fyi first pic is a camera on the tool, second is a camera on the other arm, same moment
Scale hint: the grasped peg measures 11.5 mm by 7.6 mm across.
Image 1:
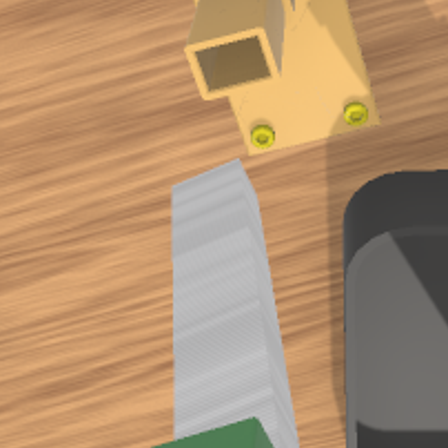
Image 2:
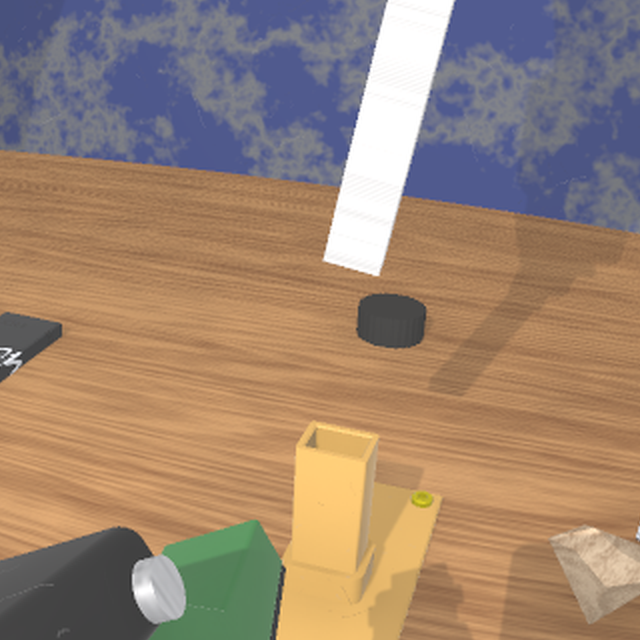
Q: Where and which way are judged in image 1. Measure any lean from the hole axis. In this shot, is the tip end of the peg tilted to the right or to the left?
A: It's tilted to the left.

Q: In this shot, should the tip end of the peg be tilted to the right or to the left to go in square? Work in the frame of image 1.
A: It should be tilted to the right.

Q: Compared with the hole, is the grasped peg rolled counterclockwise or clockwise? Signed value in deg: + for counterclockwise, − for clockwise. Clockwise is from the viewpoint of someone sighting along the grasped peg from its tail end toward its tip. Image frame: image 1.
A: +5

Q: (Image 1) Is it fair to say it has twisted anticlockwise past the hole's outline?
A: Yes

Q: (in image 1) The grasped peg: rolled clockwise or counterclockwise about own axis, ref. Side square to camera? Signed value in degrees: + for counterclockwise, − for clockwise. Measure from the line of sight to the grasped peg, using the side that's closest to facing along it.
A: +19

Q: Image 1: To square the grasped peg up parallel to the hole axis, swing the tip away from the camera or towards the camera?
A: Towards

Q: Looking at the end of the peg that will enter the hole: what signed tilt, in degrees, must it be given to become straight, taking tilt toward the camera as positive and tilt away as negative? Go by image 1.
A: 4°

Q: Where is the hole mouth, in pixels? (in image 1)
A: [232, 64]

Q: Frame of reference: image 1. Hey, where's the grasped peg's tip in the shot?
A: [214, 191]

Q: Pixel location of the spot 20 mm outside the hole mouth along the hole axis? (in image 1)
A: [223, 113]

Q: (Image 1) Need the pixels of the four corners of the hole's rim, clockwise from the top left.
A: [194, 52], [257, 36], [270, 76], [208, 92]

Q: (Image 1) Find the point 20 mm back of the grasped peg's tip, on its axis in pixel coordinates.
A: [221, 265]

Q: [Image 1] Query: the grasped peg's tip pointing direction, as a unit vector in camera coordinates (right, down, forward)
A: [-0.14, -0.37, 0.92]

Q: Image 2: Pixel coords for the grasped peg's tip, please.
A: [353, 262]

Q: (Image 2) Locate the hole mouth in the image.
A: [338, 440]

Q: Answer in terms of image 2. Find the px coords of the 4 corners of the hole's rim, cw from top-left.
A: [316, 425], [370, 436], [361, 457], [304, 445]

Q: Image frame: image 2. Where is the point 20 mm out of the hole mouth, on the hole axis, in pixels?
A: [344, 362]

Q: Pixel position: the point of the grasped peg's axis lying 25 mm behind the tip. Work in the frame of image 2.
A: [383, 146]

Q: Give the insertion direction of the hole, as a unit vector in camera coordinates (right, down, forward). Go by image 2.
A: [-0.09, 0.90, 0.42]

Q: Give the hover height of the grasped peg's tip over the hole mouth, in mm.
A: 43.6

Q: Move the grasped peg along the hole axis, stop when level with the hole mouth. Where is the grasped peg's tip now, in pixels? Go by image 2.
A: [338, 443]

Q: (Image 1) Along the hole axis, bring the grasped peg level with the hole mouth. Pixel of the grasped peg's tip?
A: [236, 68]
